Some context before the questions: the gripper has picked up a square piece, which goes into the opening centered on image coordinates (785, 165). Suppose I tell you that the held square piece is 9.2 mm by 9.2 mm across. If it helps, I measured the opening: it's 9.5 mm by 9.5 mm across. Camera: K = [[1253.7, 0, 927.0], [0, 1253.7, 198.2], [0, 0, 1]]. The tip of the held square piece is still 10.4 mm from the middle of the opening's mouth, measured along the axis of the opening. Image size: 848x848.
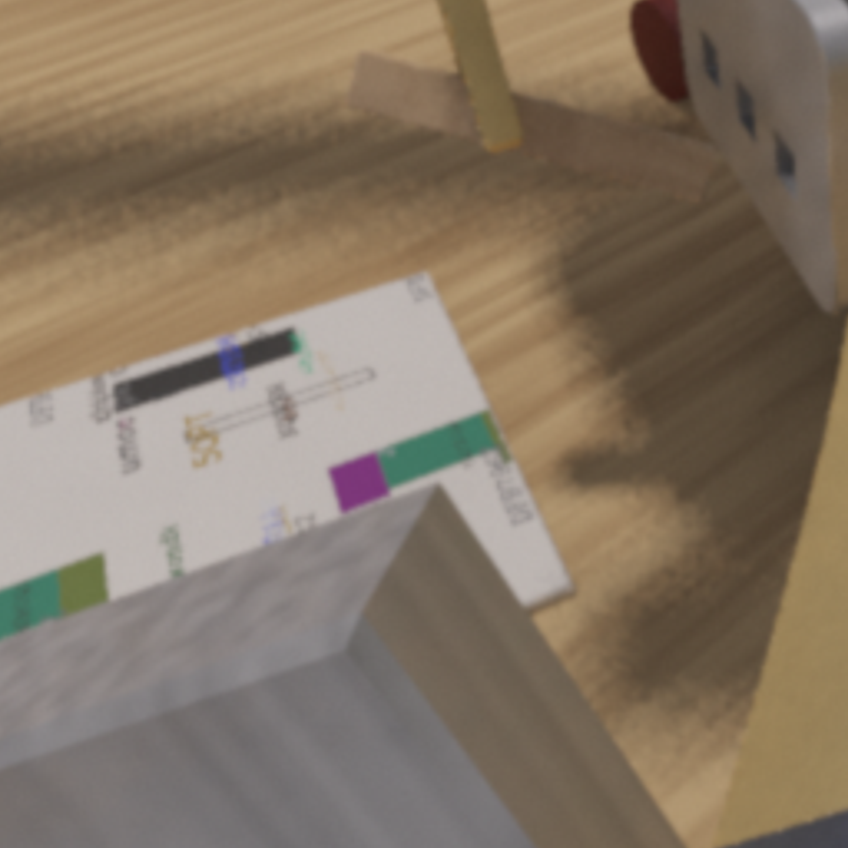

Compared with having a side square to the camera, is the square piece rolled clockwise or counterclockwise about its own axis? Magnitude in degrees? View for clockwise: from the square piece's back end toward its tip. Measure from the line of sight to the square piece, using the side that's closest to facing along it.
Hard to tell from this view: somewhere between 26° clockwise and 3° counterclockwise. I'd look again from closer, or from another side.

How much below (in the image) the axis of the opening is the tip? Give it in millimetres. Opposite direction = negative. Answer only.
-1.6

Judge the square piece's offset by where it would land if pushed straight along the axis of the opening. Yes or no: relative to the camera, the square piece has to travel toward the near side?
Yes

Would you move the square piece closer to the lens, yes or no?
Yes

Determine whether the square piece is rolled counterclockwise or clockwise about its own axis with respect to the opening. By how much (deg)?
Can't tell exactly from this view: probably between 10° counterclockwise and 39° counterclockwise. I'd look again from closer, or from another side.

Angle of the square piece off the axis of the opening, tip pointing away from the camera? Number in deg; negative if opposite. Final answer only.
-8

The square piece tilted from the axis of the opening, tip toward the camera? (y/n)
Yes
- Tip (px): [709, 174]
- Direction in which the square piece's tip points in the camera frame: [0.93, 0.27, 0.23]
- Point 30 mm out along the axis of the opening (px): [605, 211]
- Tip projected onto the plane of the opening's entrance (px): [767, 159]
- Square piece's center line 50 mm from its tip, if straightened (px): [400, 252]
